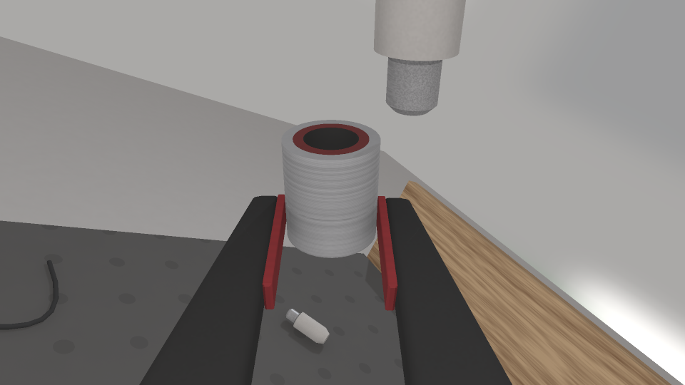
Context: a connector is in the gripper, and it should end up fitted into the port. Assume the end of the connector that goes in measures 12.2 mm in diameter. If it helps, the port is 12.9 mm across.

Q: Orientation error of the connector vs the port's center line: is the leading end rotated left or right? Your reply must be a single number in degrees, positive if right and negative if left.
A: 0
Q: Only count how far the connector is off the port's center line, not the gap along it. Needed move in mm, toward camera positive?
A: 8.3 mm
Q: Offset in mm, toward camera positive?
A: -8.3 mm
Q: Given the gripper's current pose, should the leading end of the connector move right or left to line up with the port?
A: Left
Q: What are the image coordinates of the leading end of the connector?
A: (410, 109)
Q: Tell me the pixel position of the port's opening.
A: (331, 138)
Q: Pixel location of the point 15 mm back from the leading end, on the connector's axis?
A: (416, 45)
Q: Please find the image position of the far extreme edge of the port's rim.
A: (333, 127)
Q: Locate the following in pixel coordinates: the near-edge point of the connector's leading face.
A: (411, 115)
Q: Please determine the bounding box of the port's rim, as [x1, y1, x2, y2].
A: [303, 127, 358, 150]
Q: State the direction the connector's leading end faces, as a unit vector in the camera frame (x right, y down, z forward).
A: [-0.01, 0.86, 0.50]
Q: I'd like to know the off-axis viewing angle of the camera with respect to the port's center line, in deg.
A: 66
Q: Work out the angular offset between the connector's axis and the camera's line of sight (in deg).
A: 70
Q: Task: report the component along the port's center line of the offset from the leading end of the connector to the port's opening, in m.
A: 0.0046
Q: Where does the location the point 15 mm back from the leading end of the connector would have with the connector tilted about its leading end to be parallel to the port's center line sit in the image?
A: (416, 45)
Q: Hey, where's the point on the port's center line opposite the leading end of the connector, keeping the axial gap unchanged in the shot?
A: (331, 119)
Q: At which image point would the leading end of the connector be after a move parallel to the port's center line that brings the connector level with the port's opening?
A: (409, 127)
